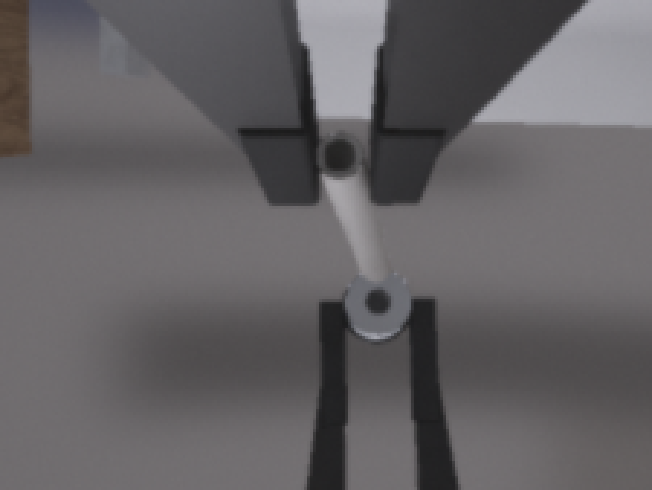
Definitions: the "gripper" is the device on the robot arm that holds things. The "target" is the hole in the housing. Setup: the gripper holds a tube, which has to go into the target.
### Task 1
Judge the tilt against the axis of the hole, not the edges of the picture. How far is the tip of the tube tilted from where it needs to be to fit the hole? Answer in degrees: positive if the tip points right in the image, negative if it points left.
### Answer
+5.3°
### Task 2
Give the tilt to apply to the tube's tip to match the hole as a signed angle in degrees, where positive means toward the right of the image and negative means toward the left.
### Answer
-5.3°
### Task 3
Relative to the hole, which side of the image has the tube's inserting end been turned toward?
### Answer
Right
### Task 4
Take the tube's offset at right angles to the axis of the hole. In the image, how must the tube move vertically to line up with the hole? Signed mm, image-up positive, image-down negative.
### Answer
-2.0 mm
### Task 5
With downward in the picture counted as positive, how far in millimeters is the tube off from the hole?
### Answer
-2.0 mm
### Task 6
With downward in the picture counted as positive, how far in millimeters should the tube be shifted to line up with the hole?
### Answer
+2.0 mm
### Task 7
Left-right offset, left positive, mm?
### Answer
2.9 mm
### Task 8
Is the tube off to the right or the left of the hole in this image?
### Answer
The left
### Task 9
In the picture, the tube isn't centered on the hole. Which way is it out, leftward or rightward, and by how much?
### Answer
Leftward, 2.9 mm
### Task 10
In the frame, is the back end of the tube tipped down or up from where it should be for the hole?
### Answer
up
